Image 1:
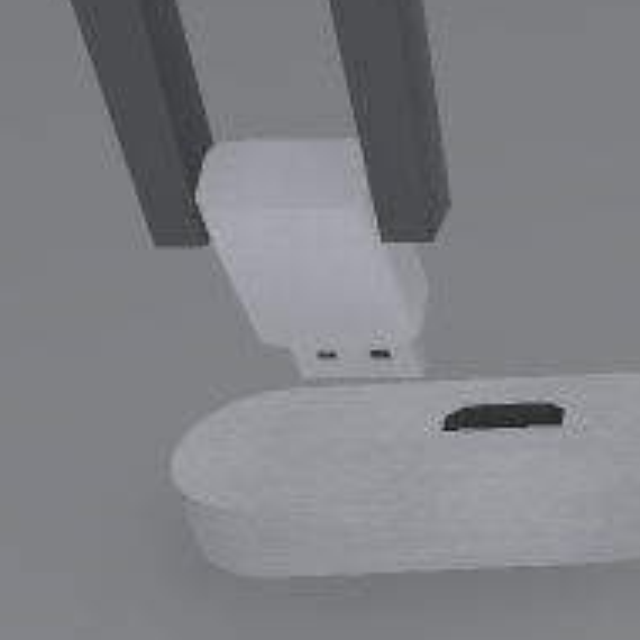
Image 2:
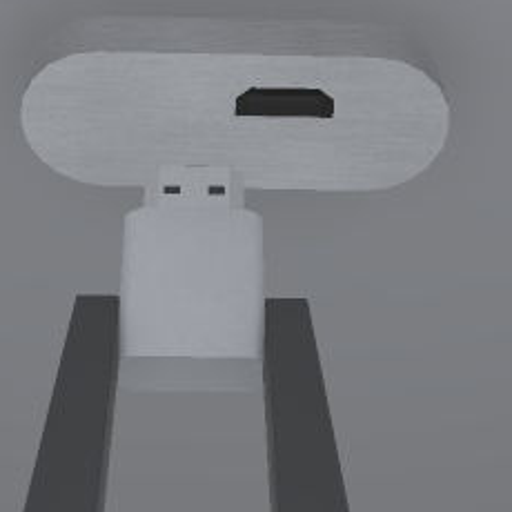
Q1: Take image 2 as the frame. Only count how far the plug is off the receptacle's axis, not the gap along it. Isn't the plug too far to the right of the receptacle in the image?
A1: No

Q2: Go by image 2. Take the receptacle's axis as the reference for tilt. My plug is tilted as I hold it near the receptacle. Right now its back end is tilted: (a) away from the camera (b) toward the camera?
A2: a

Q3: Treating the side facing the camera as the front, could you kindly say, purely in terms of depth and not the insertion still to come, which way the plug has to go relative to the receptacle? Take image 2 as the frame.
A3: Toward the front

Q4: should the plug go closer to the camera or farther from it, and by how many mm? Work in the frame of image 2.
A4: closer to the camera, 5 mm
